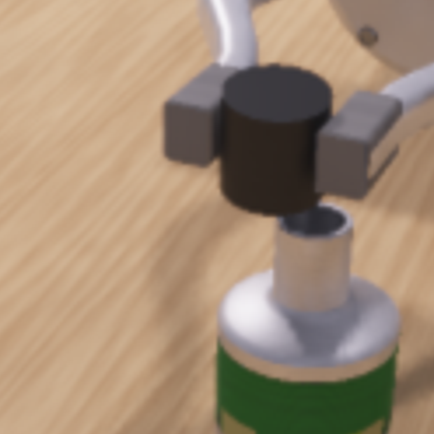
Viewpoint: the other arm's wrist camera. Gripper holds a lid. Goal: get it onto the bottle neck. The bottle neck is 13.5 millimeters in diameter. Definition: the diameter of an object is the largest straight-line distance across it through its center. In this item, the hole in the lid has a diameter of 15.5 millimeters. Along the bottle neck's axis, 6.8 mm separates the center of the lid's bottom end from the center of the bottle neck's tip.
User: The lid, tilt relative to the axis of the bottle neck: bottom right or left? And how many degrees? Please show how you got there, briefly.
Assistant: Bottom at (272, 186)
10 mm back along its center line: (275, 137)
If it were straight, that would be at (274, 133)
The difference has a component of 1.1 px right
At about 6.01 px/mm, that's 1.1 / 6.01 = 0.2 mm
Its upper end leans asin(0.2 / 10) = 1° that way, so its bottom points left
Answer: 1 degree left
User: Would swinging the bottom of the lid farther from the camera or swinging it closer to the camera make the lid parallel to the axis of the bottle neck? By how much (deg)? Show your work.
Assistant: If it were straight, the lid would be seen about 62° from end-on
It's seen about 55° from end-on
Its upper end leans 62 - 55 = 7° closer to the camera, so its bottom points farther from the camera
Answer: 7 degrees closer
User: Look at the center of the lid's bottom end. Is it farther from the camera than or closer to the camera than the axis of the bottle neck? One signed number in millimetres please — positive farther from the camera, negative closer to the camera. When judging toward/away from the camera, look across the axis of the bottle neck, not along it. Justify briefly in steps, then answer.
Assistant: Bottom at (272, 186), bottle neck at (314, 219)
Gap along the axis ≈ 6.8 mm
Pushed straight on, it lands at (271, 221)
Its miss has a component of 3.5 px closer to the camera
Scale that way ≈ 2.83 px/mm
Offset = 3.5 / 2.83 = 1.2 mm
Answer: -1.2
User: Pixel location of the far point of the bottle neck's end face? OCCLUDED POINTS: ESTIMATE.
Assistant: (315, 200)
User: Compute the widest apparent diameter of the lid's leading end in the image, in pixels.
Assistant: 107
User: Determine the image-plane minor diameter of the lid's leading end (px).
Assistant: 61
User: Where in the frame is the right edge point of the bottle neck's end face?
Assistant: (353, 220)
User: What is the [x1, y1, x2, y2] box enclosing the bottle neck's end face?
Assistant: [275, 200, 353, 238]
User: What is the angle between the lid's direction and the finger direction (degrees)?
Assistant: 97
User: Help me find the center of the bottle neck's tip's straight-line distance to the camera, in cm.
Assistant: 25.4 cm
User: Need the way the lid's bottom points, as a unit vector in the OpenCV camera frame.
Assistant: [0.01, 0.90, 0.44]
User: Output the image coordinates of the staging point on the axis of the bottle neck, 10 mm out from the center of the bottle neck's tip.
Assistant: (317, 167)
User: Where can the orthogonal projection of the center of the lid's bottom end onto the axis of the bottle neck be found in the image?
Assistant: (316, 184)
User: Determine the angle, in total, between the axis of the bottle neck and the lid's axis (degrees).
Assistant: 7
